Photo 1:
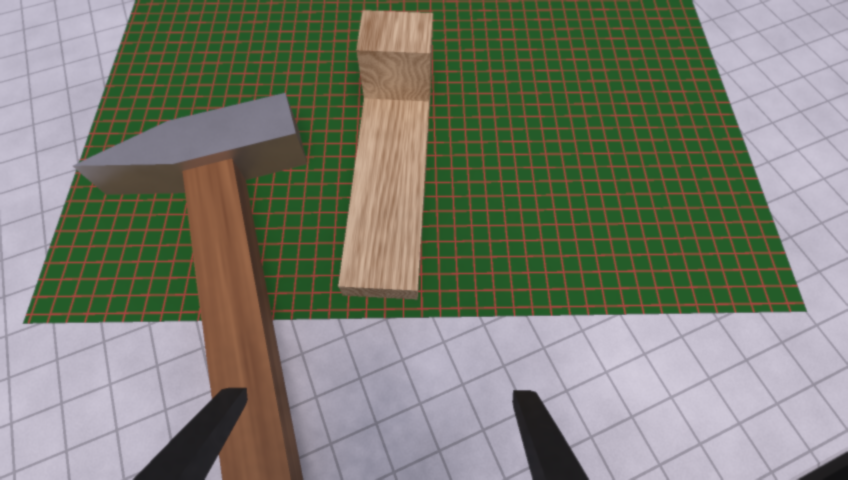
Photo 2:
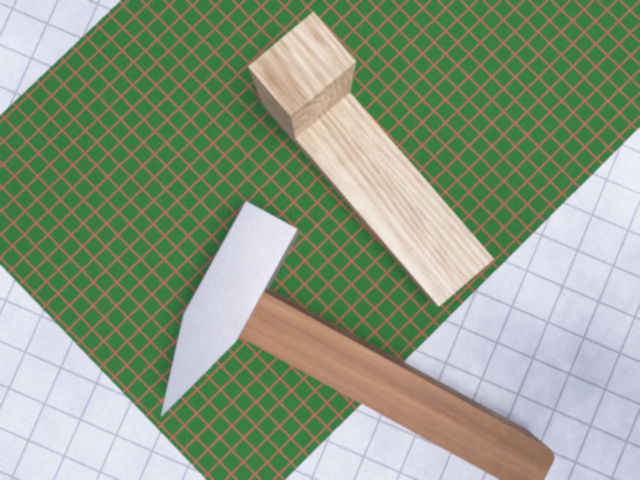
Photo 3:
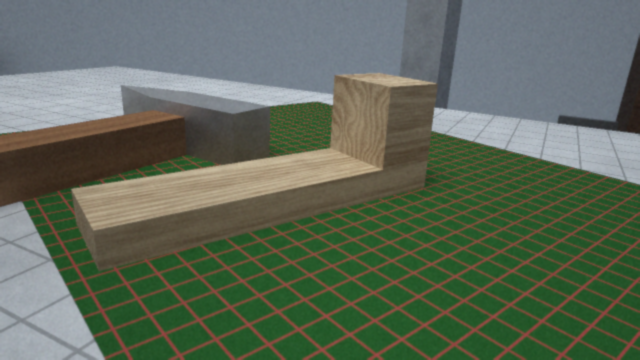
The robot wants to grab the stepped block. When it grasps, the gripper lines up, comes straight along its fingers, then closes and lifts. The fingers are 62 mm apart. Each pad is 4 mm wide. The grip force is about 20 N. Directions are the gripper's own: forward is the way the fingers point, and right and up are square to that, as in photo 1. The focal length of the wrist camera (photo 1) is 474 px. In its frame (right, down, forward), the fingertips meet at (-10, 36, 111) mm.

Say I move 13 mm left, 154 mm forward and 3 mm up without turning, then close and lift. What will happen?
It's held firmly, and lifts cleanly.
